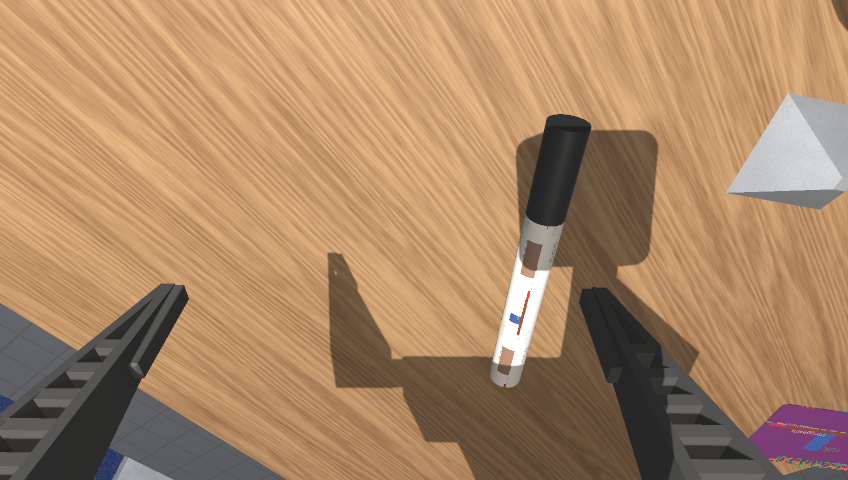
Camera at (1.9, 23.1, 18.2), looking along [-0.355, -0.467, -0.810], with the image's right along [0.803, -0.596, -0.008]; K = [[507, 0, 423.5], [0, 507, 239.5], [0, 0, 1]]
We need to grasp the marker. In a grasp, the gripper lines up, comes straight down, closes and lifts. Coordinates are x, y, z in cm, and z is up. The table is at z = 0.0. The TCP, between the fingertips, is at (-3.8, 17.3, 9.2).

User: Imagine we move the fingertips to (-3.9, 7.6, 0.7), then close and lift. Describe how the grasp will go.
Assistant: It's held firmly, and lifts cleanly.

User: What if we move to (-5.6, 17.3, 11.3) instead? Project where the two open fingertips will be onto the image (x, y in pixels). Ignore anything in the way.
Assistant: (95, 393) and (525, 397)

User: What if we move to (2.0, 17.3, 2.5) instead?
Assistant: (393, 59) and (698, 61)

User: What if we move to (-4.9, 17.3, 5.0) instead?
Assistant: (216, 216) and (513, 219)
